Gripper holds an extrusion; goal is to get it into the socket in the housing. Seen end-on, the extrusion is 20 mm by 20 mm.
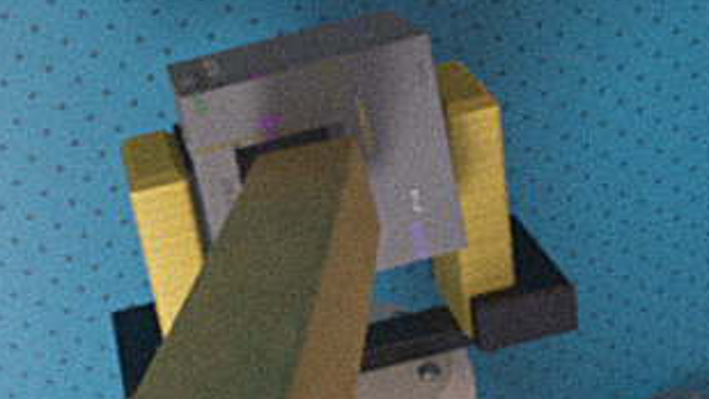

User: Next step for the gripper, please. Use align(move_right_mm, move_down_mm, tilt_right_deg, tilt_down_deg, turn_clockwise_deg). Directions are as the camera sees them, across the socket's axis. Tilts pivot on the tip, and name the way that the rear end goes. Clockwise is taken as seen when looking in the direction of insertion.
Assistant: align(-2.8, -0.5, 18, -1, 2)
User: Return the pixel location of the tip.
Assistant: (318, 195)
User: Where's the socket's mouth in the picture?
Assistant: (299, 187)
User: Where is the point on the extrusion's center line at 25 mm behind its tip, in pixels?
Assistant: (302, 243)
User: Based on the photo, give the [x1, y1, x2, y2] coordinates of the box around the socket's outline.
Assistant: [233, 120, 363, 251]
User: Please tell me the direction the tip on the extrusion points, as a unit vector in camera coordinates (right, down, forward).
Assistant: [0.22, -0.24, 0.95]
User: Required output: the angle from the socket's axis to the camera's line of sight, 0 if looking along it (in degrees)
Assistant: 21°
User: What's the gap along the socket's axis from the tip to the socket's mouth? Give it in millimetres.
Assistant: 4 mm
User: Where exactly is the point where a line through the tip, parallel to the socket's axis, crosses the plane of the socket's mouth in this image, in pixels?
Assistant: (313, 188)
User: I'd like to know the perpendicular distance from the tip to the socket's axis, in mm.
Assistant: 3 mm
